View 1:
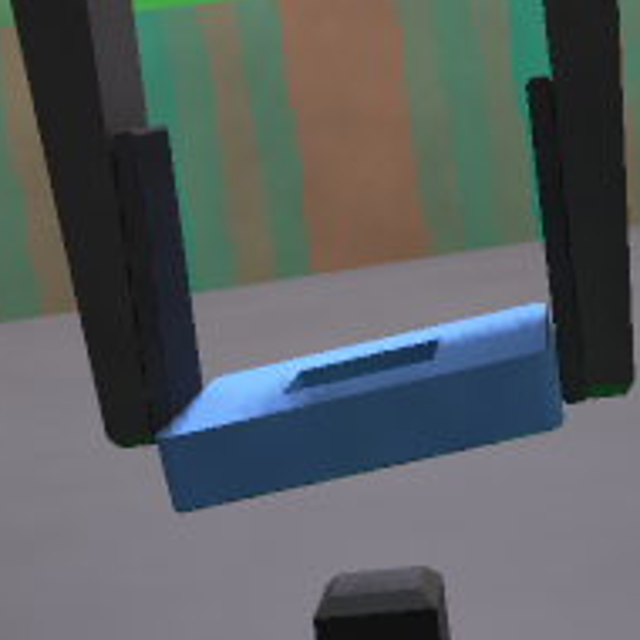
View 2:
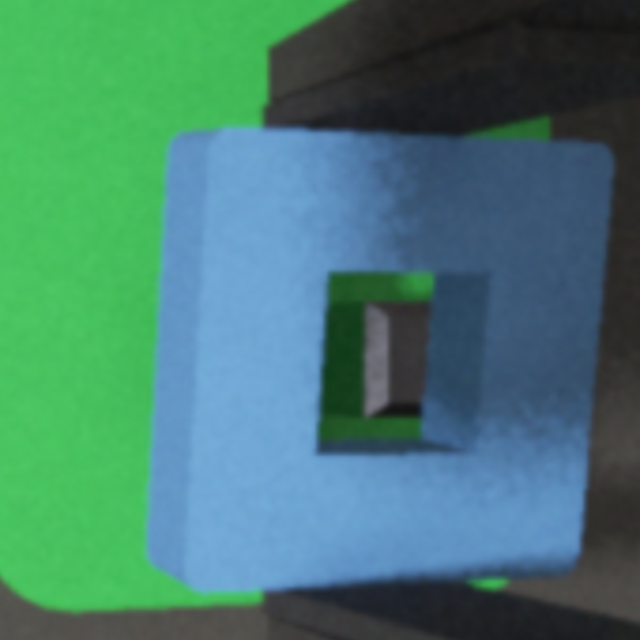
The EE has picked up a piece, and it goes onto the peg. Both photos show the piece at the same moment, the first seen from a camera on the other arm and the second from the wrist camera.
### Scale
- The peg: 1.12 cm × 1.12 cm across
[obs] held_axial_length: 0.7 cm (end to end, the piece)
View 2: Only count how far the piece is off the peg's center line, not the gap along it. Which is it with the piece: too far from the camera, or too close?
Too close to the camera, 15 mm.

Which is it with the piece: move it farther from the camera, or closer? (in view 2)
Move it farther from the camera, 15 mm.

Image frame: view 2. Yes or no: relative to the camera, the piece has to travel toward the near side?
No

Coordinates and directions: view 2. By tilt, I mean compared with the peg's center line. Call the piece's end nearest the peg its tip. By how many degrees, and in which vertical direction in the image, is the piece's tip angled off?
7° up

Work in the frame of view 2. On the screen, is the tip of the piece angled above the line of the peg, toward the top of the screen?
Yes
